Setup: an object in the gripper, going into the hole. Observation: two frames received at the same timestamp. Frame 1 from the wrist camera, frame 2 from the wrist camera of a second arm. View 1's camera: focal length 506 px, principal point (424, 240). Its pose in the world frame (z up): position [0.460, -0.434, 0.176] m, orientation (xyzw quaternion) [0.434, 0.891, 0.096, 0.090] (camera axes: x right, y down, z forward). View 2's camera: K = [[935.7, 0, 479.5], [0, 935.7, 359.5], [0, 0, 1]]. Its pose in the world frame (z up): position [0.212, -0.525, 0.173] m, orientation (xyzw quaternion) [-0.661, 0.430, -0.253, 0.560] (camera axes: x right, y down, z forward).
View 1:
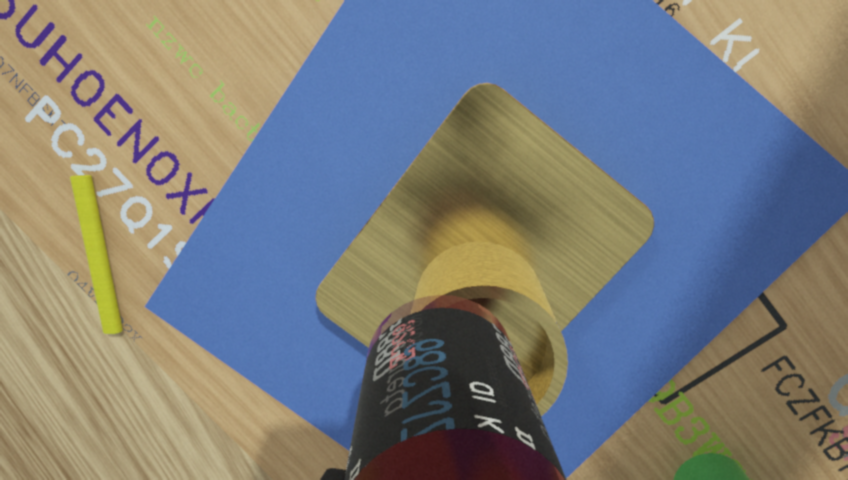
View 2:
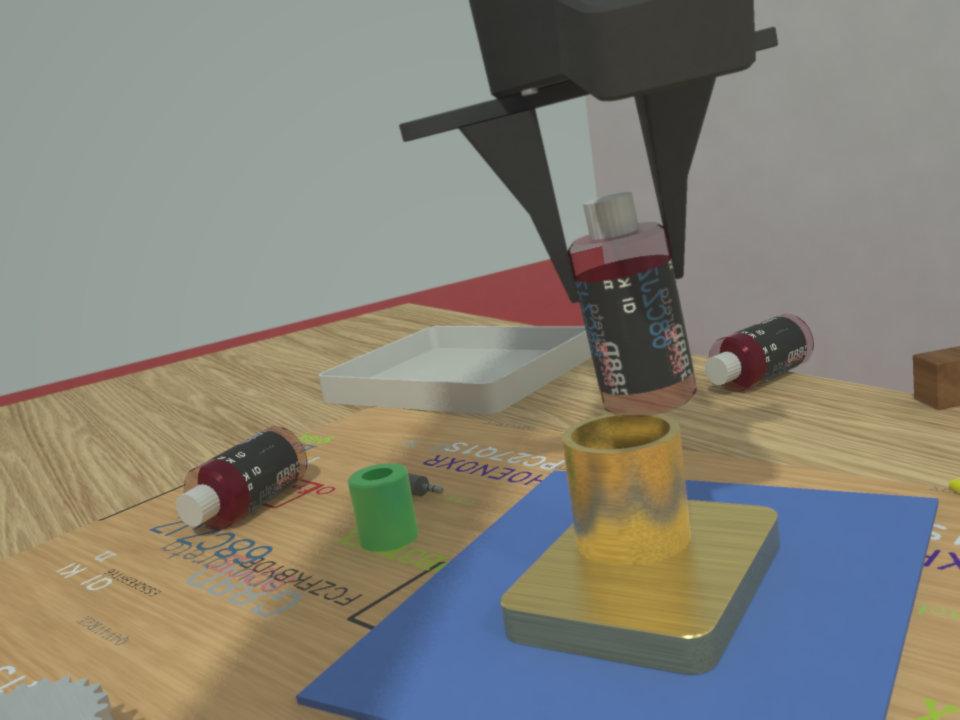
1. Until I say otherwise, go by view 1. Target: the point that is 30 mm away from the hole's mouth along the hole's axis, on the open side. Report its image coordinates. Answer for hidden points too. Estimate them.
(488, 438)
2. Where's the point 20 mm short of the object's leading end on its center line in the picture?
(445, 410)
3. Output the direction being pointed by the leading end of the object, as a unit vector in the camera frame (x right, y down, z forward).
[-0.02, -0.26, 0.96]
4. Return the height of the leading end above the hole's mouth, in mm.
11.2
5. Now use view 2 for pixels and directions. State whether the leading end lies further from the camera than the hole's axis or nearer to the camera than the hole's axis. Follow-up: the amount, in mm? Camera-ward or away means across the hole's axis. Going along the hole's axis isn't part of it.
4.0 mm nearer
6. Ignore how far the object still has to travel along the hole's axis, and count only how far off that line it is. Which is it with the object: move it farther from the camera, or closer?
Move it farther from the camera, 4.0 mm.
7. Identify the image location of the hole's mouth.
(620, 431)
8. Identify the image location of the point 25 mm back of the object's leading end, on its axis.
(636, 334)
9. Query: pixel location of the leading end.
(650, 401)
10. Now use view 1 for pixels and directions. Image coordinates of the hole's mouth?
(483, 363)
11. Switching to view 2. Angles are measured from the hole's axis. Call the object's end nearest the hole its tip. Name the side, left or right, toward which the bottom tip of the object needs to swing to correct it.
left
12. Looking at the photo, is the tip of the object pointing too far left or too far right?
It's pointing too far right.
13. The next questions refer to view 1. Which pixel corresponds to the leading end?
(439, 359)
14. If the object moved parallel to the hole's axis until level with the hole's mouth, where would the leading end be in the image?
(441, 337)
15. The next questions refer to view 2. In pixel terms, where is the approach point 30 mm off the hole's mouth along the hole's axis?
(610, 351)
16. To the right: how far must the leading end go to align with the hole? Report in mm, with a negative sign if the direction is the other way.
-11.8
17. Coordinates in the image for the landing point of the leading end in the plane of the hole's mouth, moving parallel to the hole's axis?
(654, 431)
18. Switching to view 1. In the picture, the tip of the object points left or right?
left
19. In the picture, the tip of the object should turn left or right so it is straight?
right
